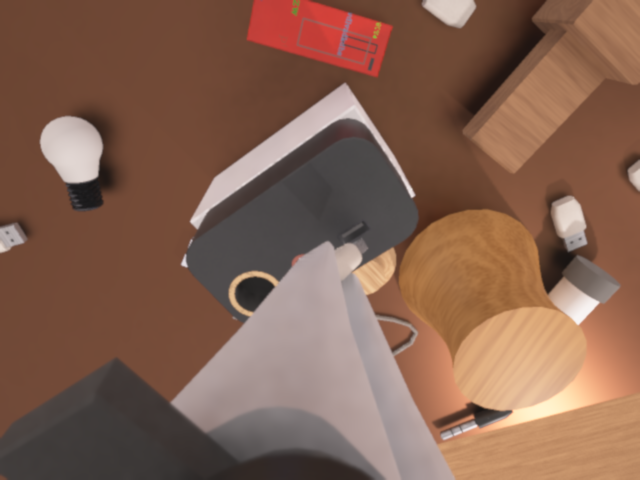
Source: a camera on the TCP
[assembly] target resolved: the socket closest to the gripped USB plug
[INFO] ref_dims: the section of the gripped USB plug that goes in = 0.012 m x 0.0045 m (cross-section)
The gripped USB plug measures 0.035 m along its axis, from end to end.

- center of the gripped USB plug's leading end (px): (352, 249)
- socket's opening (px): (353, 232)
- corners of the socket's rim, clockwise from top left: (337, 236), (363, 220), (370, 229), (344, 245)
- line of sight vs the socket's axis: 27°
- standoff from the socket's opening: 8.0 mm
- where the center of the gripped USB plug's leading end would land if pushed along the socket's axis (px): (351, 240)
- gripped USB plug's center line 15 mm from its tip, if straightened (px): (356, 269)
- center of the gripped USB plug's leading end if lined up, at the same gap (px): (355, 242)

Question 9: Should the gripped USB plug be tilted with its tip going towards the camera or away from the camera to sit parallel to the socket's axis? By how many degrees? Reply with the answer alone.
towards, 13°

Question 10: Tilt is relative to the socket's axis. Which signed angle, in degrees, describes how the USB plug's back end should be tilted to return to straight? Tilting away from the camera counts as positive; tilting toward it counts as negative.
+13°

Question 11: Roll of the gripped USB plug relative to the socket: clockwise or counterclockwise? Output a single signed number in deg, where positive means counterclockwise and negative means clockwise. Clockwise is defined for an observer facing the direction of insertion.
0

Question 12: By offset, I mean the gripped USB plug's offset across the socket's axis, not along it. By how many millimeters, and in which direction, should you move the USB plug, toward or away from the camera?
3.0 mm toward the camera

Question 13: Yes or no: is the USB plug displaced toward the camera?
No
